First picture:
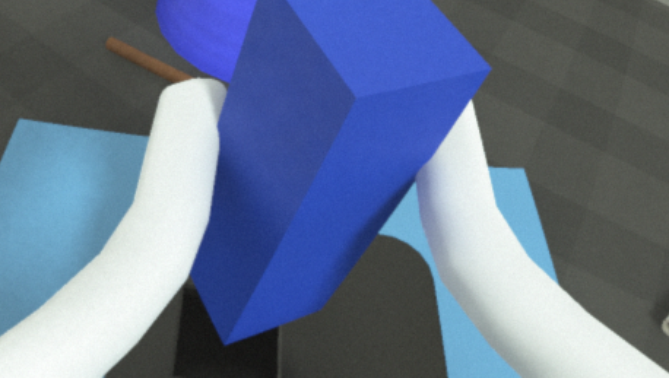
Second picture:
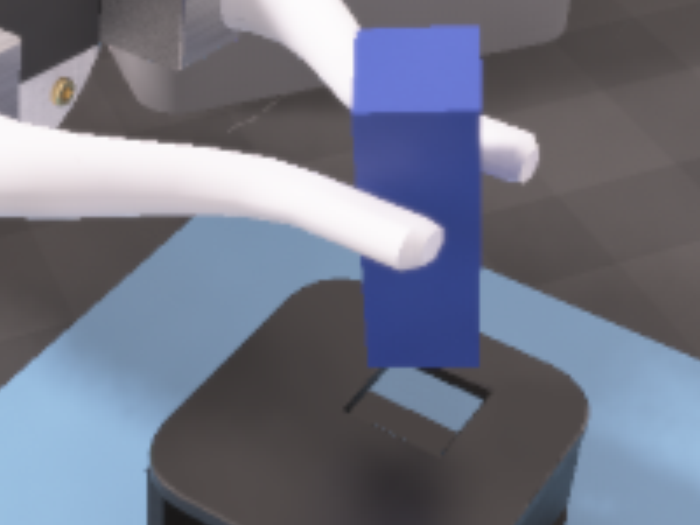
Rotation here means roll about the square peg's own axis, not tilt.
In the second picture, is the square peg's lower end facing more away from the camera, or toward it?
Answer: Away

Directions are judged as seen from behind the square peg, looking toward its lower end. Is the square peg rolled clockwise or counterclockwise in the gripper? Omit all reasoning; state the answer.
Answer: Counterclockwise

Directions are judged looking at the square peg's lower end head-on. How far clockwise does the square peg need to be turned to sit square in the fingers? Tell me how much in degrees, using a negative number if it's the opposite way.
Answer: -30
